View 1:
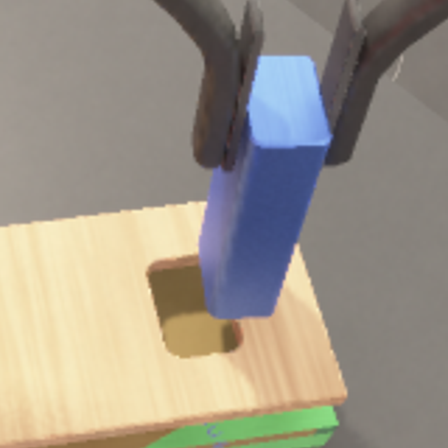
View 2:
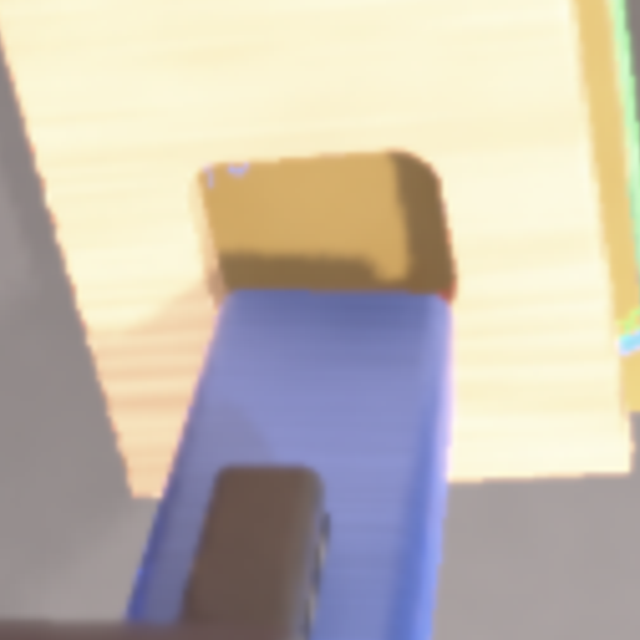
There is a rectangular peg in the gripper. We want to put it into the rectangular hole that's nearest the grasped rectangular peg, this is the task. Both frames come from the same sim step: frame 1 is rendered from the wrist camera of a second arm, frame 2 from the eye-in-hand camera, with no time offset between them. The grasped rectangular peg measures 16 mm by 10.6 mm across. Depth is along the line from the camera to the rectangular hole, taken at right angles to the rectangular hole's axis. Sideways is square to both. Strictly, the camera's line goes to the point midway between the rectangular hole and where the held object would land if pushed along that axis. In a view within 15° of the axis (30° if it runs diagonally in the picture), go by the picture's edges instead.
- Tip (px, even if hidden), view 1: (235, 277)
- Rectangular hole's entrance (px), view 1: (194, 304)
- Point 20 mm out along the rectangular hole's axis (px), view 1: (217, 243)
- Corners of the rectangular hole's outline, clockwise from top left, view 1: (143, 261), (217, 252), (246, 349), (169, 360)
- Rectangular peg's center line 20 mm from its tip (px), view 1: (255, 201)
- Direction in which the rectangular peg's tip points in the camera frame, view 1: [0.02, 0.59, 0.81]
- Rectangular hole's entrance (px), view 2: (321, 243)
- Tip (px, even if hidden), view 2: (339, 358)
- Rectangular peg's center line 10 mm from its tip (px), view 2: (324, 430)
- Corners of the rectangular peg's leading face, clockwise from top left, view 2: (225, 291), (447, 297), (449, 423), (235, 417)
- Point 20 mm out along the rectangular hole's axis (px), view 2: (259, 389)
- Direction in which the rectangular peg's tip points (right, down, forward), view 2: [0.02, -0.59, 0.81]
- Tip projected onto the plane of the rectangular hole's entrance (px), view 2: (354, 319)
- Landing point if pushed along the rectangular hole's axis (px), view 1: (228, 293)
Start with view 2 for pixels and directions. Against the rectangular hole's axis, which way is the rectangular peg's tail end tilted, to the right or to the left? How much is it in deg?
Right, 4°
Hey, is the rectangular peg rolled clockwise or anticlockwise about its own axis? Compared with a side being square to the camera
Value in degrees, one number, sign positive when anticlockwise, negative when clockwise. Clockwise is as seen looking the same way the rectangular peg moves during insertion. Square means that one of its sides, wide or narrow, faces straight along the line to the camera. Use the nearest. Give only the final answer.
12
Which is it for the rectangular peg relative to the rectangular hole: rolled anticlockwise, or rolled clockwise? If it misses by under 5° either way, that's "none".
Clockwise
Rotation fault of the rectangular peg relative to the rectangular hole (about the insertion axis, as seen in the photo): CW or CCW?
CW
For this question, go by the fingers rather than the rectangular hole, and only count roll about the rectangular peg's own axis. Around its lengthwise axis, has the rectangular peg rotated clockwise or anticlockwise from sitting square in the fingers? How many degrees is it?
0°
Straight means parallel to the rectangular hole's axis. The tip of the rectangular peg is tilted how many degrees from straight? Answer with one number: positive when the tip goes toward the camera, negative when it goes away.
-4°
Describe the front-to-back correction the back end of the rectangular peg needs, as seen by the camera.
Leaning away from the camera
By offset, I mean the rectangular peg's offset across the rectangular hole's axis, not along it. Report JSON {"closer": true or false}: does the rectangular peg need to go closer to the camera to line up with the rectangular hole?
{"closer": true}
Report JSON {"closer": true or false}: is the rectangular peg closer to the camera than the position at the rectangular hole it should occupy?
{"closer": false}
